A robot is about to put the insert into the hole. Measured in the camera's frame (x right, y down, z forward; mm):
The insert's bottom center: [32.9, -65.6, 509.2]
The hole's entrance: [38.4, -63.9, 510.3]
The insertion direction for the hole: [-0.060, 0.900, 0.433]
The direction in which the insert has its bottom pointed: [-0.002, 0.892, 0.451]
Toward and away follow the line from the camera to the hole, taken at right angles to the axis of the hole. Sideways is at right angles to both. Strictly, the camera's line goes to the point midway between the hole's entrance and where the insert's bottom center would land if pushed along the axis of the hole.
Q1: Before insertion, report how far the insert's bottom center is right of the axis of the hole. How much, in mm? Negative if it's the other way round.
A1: -5.6
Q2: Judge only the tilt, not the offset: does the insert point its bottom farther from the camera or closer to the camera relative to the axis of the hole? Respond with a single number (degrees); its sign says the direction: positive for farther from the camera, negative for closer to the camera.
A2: 1
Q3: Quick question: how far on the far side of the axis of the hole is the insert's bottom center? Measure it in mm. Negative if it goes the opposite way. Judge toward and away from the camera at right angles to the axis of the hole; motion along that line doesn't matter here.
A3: -0.8
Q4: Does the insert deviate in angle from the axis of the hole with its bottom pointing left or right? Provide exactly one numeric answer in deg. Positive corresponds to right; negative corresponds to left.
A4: 3
